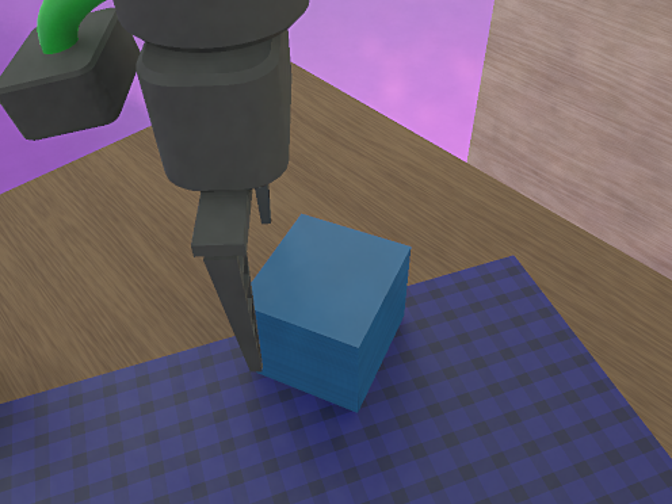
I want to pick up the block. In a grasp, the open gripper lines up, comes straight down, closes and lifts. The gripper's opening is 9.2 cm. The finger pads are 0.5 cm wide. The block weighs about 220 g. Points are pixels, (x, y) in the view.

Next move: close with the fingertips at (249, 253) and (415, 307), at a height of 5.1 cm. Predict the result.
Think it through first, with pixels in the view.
Way in: clear.
The fingers overlap it by 0.7 cm from their tips.
Width at the pads: 6.2 cm
Once gripped, the pads press on it head-on.
Weight: about 220 g
Center of mass: (328, 310), 0.3 cm horizontally from the middle of where it's gripped
The pads can hold that.
Answer: It's held firmly, and lifts cleanly.
